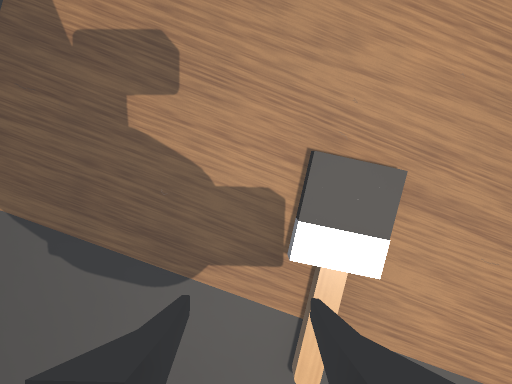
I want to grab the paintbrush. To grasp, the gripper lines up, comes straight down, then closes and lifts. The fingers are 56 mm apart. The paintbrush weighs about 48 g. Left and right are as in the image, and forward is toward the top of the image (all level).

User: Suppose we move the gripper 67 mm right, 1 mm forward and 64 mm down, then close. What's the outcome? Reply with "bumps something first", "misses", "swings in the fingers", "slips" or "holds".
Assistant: bumps something first

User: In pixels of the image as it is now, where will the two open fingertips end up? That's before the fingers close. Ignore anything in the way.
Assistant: [310, 258] and [394, 260]

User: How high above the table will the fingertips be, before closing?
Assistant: 6 mm

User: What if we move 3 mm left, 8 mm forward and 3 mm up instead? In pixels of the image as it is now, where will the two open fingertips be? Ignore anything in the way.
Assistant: [181, 291] and [305, 294]

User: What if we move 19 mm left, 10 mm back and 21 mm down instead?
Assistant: [162, 304] and [267, 307]

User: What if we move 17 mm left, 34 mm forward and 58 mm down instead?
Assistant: [179, 211] and [268, 213]

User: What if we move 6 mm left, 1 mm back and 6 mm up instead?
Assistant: [174, 312] and [300, 315]

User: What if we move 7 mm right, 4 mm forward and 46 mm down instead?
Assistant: [216, 264] and [309, 267]

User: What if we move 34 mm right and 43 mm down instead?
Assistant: [261, 272] and [354, 274]

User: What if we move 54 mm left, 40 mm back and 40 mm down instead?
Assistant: [113, 339] and [207, 341]

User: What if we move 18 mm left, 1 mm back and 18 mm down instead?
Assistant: [162, 289] and [270, 292]
